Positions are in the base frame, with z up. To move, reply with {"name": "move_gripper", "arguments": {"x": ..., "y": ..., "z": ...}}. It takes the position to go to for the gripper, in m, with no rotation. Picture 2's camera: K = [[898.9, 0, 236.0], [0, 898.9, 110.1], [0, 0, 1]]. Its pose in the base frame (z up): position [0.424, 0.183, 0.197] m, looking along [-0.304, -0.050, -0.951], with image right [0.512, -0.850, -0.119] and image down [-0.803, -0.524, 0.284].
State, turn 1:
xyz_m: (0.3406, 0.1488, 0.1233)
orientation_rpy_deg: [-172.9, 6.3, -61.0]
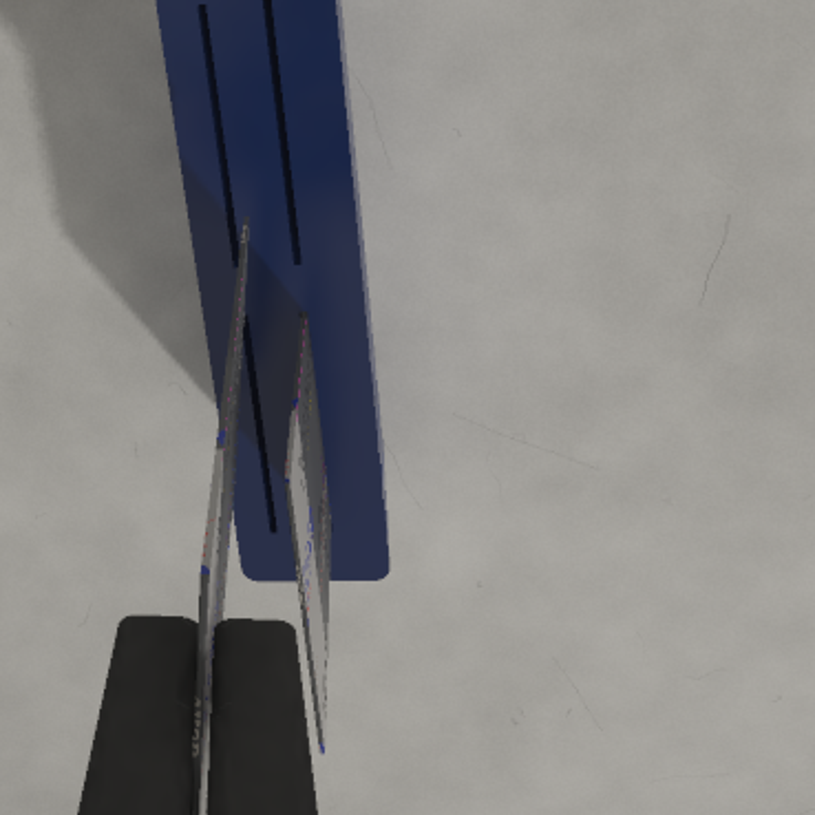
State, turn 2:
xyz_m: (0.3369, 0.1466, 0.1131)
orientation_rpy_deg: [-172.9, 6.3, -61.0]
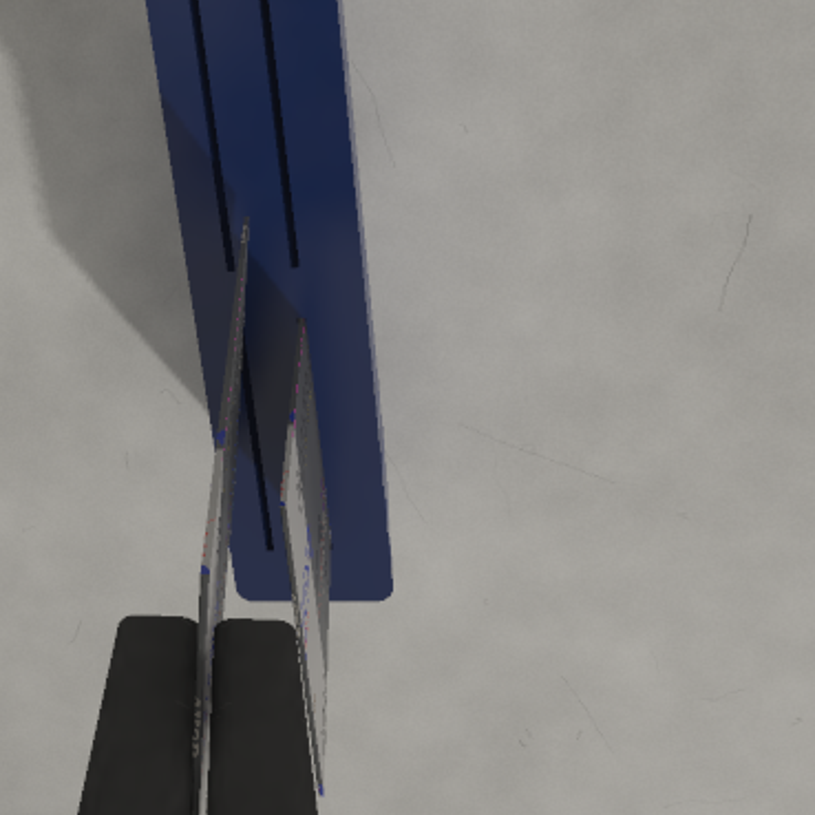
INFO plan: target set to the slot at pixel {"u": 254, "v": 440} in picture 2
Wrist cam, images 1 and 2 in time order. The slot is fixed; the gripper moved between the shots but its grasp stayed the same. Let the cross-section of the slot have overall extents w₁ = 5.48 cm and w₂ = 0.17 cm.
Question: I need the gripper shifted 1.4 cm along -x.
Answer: {"name": "move_gripper", "arguments": {"x": 0.3229, "y": 0.1466, "z": 0.1131}}
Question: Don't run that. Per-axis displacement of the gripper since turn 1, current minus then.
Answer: (-0.0037, -0.0022, -0.0102)
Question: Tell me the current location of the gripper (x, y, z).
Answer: (0.3369, 0.1466, 0.1131)
